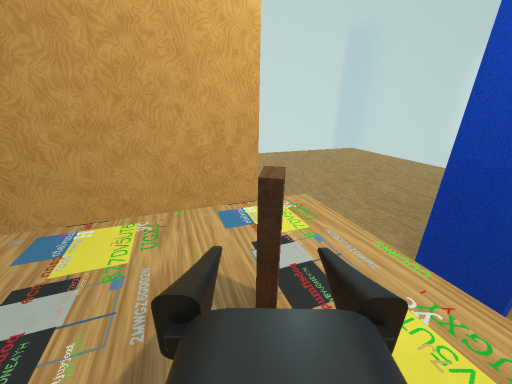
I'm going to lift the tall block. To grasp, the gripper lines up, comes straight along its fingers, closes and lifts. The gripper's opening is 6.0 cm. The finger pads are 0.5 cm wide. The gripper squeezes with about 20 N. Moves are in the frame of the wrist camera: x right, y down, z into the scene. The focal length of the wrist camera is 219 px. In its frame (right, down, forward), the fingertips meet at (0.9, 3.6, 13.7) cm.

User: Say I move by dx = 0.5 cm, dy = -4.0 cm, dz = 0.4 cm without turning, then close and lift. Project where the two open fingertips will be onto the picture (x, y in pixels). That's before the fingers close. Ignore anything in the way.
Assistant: (230, 185) and (323, 186)

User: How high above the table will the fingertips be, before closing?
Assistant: 11.0 cm

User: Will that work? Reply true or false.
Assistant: true

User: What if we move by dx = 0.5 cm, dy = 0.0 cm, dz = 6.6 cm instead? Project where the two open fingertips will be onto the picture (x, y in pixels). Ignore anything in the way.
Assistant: (238, 230) and (302, 231)

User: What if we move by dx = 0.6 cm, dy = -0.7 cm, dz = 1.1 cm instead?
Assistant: (233, 234) and (321, 235)

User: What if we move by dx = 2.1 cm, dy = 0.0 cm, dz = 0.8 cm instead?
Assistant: (254, 245) and (344, 246)

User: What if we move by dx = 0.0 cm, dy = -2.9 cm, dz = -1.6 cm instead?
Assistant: (217, 203) and (325, 204)

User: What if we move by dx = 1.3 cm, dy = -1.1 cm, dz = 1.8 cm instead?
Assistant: (244, 227) and (328, 228)

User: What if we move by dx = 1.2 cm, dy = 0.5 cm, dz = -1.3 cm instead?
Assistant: (239, 262) and (344, 263)

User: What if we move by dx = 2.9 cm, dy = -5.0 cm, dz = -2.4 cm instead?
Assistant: (271, 164) and (386, 166)

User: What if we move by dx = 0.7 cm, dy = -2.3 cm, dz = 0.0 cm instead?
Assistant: (232, 211) and (328, 212)
